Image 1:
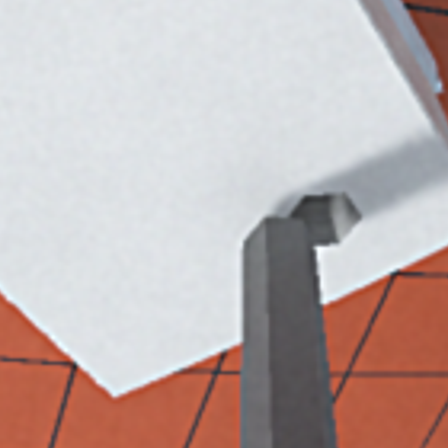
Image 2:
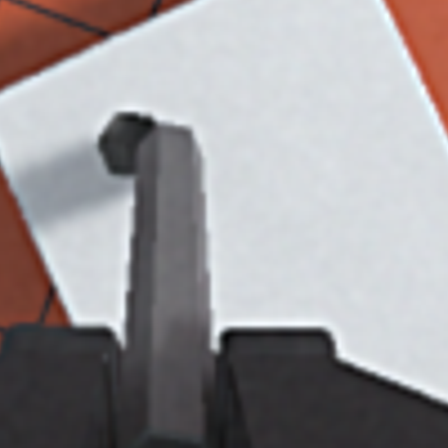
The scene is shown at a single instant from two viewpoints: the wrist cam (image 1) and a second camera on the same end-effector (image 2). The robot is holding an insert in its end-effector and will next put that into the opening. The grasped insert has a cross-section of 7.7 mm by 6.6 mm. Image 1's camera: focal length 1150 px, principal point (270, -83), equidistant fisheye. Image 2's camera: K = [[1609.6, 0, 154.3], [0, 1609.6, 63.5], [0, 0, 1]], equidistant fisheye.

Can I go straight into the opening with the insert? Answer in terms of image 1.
Not yet. Swing the insert's tail end 4 degrees right and 18 degrees away from the camera, pivoting on its tip. Twist it 7 degrees counterclockwise, as seen from its tail end. Shift the insert 4.9 mm right and 1.4 mm away from the camera. Then push it straight in.
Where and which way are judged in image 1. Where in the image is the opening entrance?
(322, 220)
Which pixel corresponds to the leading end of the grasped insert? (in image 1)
(279, 243)
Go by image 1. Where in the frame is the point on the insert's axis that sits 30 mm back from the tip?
(287, 415)
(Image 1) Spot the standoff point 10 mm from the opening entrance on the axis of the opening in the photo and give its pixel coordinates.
(340, 288)
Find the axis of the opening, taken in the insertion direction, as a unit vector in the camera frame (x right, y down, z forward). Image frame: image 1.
[-0.15, -0.47, 0.87]
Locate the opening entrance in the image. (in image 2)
(131, 145)
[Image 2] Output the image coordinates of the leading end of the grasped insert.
(170, 150)
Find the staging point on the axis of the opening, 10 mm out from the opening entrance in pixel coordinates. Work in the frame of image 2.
(118, 143)
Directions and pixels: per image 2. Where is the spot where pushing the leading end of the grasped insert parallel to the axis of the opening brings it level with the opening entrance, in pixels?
(173, 151)
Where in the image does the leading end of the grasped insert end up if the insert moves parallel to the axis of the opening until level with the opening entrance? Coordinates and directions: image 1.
(274, 223)
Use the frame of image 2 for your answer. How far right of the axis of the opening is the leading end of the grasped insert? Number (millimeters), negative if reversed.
5.1
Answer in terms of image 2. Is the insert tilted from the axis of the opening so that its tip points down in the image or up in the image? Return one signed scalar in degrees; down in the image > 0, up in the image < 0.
-17
